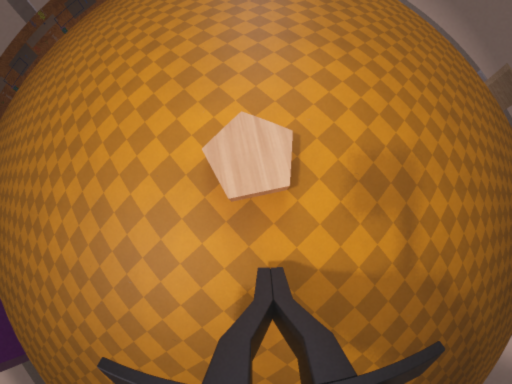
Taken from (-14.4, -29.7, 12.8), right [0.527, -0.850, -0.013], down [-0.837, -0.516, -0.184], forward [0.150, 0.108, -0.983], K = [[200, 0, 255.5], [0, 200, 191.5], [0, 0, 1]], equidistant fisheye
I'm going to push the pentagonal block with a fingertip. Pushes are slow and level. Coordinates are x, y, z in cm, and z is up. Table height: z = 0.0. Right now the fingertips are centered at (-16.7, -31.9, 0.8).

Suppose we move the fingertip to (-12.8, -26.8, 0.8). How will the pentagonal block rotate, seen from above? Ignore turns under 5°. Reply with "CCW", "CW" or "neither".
CW
